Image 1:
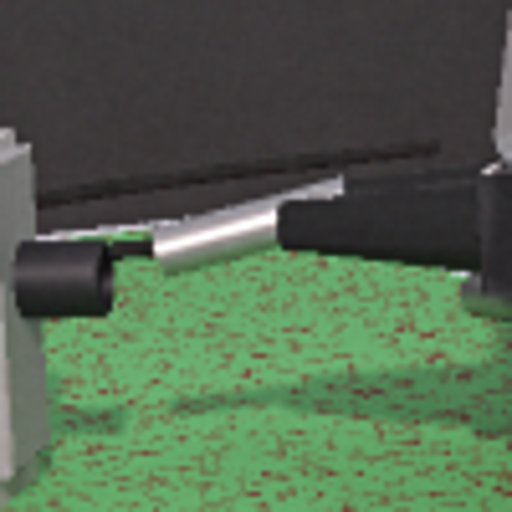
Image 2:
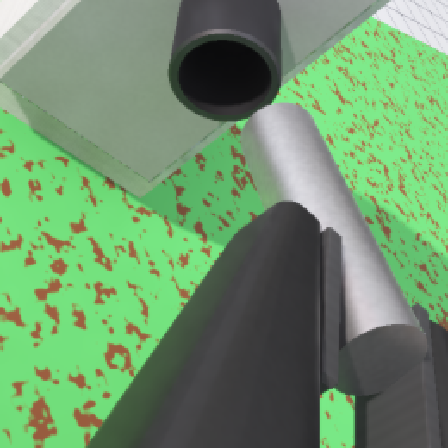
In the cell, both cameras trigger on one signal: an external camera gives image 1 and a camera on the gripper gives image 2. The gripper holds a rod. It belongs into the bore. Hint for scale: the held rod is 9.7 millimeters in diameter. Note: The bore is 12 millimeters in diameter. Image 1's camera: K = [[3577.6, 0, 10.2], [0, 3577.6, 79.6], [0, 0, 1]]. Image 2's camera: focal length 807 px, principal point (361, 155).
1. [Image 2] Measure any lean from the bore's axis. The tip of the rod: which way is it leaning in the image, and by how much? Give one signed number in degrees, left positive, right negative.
15°

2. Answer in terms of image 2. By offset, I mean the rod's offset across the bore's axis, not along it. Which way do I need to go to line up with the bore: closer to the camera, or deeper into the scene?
Closer to the camera.

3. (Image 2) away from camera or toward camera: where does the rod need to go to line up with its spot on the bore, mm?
toward camera, 2.0 mm

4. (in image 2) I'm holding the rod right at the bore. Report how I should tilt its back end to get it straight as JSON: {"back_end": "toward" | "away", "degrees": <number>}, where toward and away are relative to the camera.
{"back_end": "away", "degrees": 3}

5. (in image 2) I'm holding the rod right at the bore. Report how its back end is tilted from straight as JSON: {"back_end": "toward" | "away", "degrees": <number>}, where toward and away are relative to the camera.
{"back_end": "toward", "degrees": 3}

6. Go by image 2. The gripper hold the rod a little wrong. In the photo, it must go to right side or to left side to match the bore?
Left side

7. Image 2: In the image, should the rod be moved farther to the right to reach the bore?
No

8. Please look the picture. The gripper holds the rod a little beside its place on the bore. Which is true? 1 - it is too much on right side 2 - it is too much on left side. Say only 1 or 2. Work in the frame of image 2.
1
